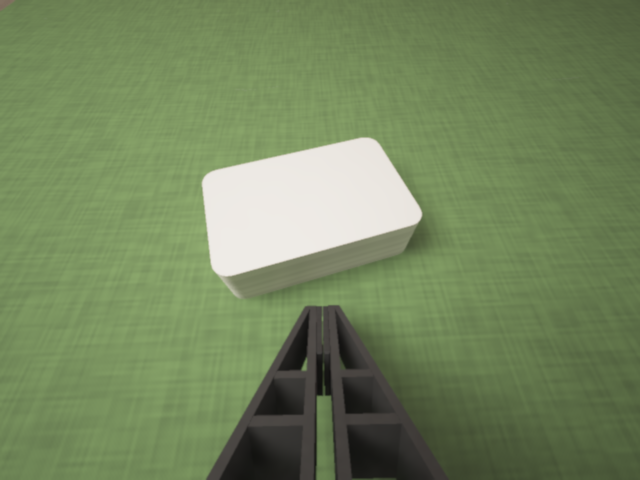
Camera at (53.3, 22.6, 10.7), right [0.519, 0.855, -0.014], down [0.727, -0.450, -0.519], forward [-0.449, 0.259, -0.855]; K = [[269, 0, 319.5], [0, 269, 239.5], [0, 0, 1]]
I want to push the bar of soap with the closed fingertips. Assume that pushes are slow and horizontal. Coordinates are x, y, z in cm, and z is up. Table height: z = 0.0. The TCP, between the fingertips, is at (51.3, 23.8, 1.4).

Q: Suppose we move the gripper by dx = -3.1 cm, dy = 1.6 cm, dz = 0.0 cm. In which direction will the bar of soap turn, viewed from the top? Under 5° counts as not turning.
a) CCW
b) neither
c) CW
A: b

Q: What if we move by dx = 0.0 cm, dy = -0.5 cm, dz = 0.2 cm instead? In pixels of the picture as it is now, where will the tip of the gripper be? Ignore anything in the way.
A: (310, 330)
